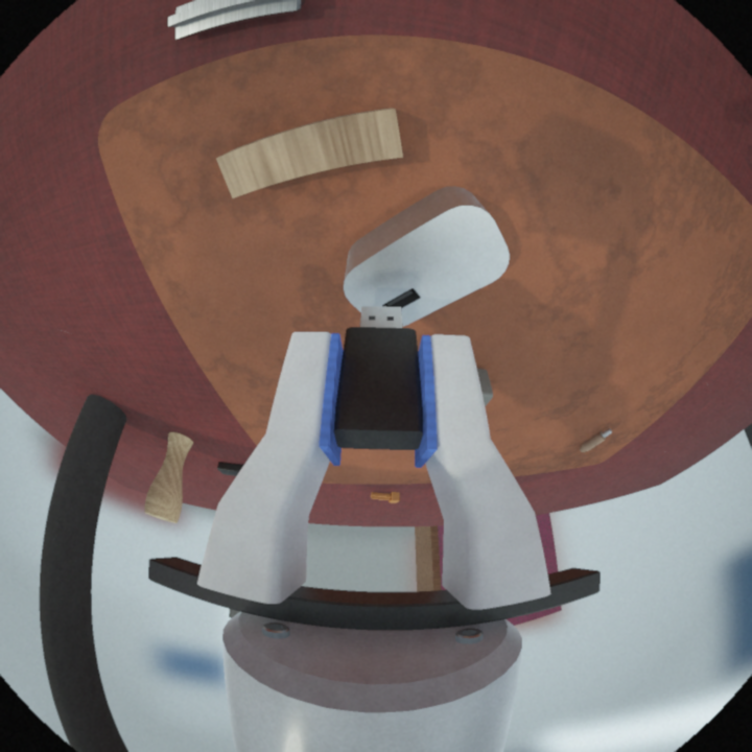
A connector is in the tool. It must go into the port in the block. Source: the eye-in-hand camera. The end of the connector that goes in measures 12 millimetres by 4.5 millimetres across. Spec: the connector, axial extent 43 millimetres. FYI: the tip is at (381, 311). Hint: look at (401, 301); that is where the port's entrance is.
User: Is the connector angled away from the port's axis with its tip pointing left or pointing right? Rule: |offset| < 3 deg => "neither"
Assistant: neither
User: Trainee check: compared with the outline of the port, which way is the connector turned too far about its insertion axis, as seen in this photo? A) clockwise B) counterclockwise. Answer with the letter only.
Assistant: A
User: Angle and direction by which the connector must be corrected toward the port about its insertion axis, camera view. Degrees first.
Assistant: 37° counterclockwise
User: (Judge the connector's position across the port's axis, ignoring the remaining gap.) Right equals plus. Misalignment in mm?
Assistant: -6.5 mm
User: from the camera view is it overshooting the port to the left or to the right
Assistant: to the left
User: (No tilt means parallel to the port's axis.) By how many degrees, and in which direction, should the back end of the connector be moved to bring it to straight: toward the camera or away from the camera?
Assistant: 2°, away from the camera
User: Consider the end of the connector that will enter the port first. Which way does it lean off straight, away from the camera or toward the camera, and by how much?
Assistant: Away from the camera, 2°
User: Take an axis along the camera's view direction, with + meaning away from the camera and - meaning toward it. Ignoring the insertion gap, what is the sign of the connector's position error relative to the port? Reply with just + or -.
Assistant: -
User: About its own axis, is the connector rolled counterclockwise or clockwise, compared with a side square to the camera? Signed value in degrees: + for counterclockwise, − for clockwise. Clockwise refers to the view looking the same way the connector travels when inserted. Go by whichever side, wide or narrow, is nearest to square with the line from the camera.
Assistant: 0
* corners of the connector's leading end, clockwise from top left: (361, 305), (401, 306), (400, 318), (362, 317)
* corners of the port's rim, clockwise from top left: (381, 305), (413, 287), (421, 297), (390, 314)
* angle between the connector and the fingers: 12 deg
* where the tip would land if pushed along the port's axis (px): (381, 294)
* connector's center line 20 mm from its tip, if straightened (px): (382, 361)
